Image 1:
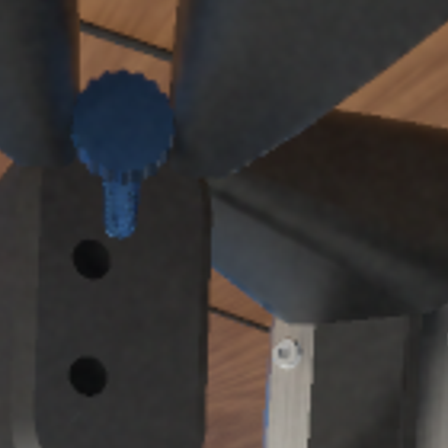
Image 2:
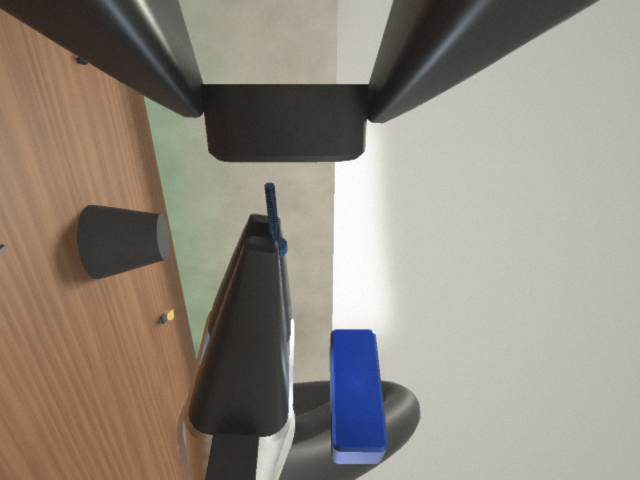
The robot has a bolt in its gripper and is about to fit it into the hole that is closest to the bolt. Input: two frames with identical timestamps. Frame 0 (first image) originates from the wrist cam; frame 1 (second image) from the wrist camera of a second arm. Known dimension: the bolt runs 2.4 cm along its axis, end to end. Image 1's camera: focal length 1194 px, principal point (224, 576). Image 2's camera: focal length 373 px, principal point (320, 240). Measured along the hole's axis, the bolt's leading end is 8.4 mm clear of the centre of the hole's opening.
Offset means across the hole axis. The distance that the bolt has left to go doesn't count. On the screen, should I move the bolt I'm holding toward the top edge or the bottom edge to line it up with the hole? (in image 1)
bottom

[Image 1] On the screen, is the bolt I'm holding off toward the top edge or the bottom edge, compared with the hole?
top

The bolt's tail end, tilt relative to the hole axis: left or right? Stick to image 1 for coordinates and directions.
Left

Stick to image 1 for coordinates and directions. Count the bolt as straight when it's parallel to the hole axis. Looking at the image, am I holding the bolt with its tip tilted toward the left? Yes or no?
No
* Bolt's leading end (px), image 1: (120, 222)
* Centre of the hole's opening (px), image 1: (91, 259)
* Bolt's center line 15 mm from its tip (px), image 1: (122, 166)
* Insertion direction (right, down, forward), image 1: [-0.41, -0.01, 0.91]
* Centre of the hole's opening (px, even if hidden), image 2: (272, 154)
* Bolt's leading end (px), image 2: (269, 185)
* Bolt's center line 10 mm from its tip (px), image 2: (272, 214)
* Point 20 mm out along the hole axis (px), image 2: (276, 224)
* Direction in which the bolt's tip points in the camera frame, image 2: [0.00, -0.75, -0.66]
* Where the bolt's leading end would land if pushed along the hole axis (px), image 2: (267, 154)
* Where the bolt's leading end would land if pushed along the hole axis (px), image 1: (91, 245)

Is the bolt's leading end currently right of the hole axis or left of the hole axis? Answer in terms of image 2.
Left
